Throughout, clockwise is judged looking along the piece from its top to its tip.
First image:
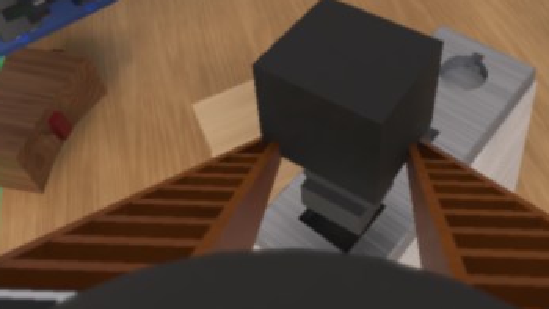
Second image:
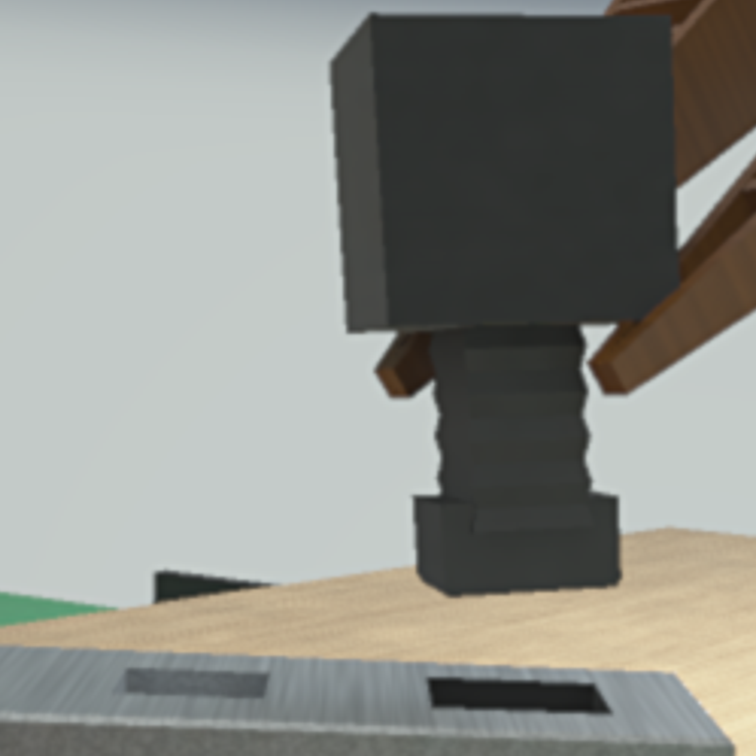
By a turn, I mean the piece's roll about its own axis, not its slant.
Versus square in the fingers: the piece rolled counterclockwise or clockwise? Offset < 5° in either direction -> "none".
Clockwise
